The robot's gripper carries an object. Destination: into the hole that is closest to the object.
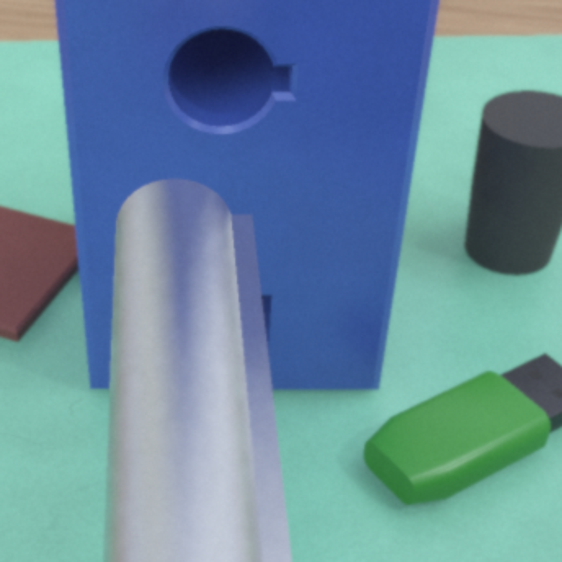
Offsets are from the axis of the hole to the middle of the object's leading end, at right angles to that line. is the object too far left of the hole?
yes

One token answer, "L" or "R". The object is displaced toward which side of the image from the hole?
L

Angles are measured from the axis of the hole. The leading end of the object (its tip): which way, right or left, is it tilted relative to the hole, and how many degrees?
Left, 2.0°

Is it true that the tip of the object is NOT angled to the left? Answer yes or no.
no

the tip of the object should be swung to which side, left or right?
right

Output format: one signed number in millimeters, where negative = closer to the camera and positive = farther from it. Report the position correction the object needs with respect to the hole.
-5.4

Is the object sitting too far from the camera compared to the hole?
Yes
